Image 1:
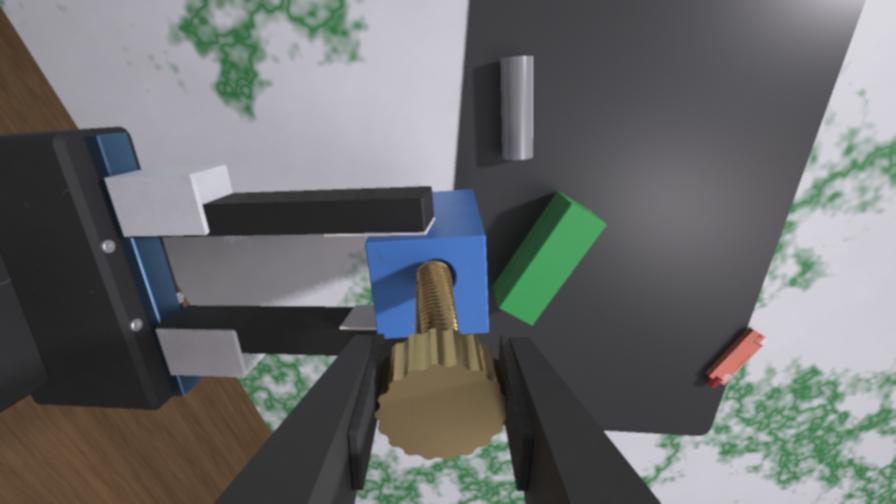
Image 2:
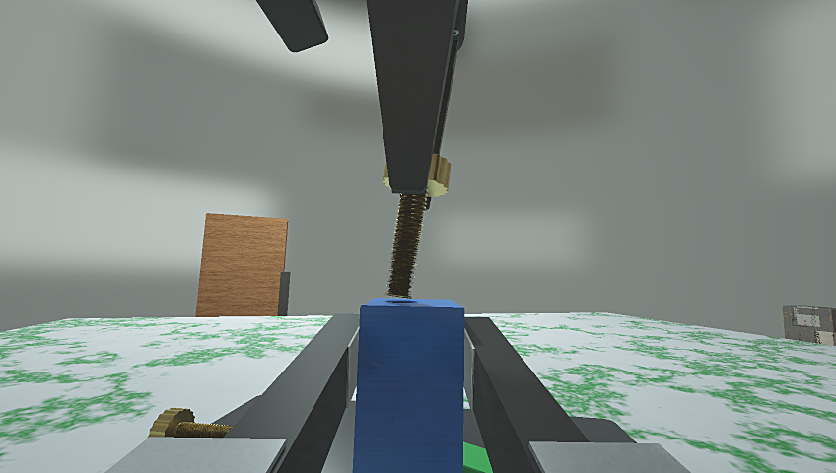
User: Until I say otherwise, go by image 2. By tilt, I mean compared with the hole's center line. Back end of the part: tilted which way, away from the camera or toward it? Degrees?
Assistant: Away from the camera, 3°

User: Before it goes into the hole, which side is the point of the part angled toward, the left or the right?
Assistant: It's angled toward the left.

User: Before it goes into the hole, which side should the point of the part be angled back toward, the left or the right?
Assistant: It should be angled back toward the right.

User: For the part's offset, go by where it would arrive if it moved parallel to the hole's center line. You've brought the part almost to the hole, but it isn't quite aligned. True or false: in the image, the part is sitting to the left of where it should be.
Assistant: True

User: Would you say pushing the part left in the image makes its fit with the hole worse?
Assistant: Yes

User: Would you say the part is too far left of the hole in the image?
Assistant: Yes

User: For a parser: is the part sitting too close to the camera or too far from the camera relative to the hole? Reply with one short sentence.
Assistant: It is too close to the camera.

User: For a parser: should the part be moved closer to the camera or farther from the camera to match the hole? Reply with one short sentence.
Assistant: It should be moved farther from the camera.
